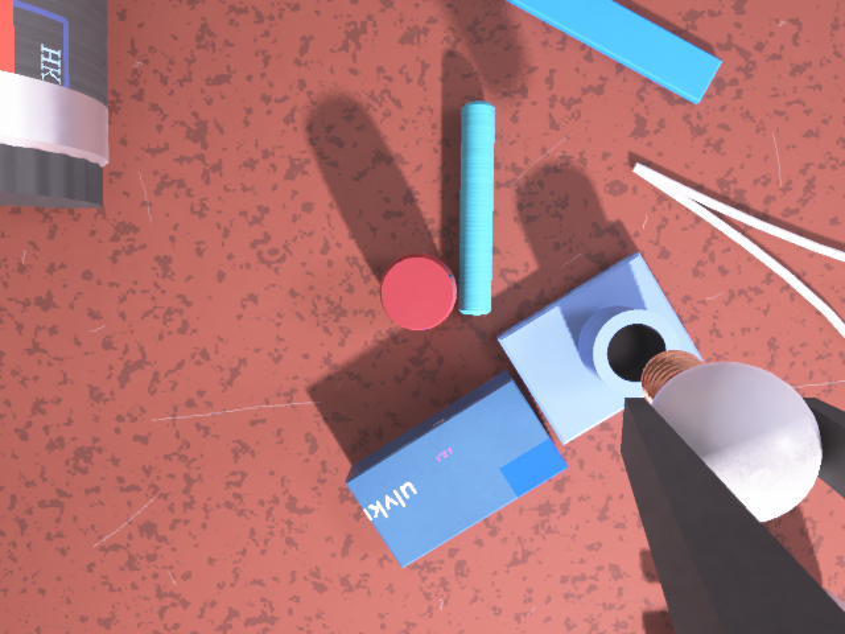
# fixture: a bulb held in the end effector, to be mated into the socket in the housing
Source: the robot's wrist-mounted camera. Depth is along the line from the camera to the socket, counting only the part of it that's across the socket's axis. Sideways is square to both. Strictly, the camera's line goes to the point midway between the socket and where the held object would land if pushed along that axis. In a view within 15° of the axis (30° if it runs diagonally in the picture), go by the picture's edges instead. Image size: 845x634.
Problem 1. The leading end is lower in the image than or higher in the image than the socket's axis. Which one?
Lower

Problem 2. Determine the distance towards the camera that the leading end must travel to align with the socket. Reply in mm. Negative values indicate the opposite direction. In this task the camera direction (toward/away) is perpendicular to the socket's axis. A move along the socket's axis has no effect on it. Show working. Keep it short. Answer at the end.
Leading end at (672, 378), socket at (636, 353)
Gap along the axis ≈ 23.6 mm
Pushed straight in, it lands at (641, 363)
Its miss has a component of 9.4 px further from the camera
Scale that way ≈ 3.26 px/mm
Offset = 9.4 / 3.26 = 2.9 mm
Answer: +2.9

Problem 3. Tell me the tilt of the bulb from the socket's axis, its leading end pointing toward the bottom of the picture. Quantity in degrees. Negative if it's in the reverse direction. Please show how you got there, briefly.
Leading end at (672, 378)
50 mm back along its center line: (755, 472)
If it were straight, that would be at (780, 429)
The difference has a component of 49.5 px toward the bottom of the picture
At about 5.44 px/mm, that's 49.5 / 5.44 = 9.1 mm
Its back end leans asin(9.1 / 50) = 10° that way, so its leading end points toward the top of the picture
Answer: -10
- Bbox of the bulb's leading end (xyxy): [642, 351, 702, 405]
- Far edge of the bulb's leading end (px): (698, 390)
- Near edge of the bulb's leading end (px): (646, 366)
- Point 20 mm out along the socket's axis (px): (661, 363)
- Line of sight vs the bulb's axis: 26 deg
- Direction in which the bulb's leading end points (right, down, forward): [0.09, -0.25, 0.96]
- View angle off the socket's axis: 20 deg
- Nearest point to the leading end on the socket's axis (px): (666, 365)
